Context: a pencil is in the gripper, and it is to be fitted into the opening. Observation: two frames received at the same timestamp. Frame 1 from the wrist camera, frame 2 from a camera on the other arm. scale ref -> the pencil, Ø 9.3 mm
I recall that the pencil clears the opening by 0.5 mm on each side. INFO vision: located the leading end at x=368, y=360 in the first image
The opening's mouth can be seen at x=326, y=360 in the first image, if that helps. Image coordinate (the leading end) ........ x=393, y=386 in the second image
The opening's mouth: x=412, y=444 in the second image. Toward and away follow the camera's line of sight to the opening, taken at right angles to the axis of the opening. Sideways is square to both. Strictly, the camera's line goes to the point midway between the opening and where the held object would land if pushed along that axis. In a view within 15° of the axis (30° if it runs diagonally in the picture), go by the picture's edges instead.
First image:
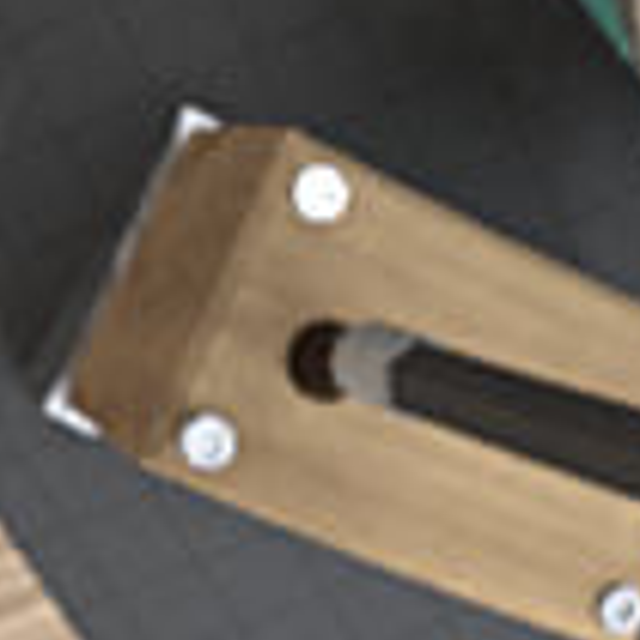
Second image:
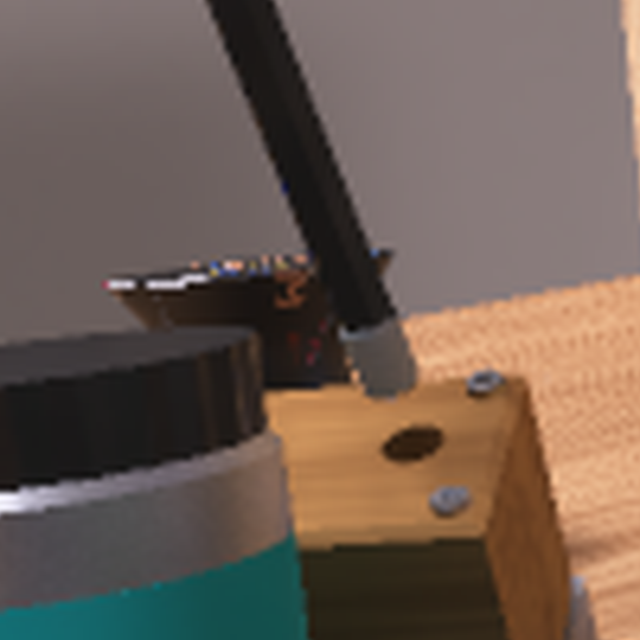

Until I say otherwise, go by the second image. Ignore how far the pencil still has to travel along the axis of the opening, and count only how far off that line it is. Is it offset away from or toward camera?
Toward
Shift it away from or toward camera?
Away
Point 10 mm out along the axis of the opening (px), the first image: x=356, y=371
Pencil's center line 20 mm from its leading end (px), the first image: x=455, y=392
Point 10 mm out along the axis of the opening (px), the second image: x=398, y=391
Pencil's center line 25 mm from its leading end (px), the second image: x=338, y=247
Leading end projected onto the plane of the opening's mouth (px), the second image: x=410, y=450
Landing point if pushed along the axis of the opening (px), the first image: x=332, y=348
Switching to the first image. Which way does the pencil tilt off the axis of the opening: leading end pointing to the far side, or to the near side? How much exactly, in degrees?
6.1° to the near side
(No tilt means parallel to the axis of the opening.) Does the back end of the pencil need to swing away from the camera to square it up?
No
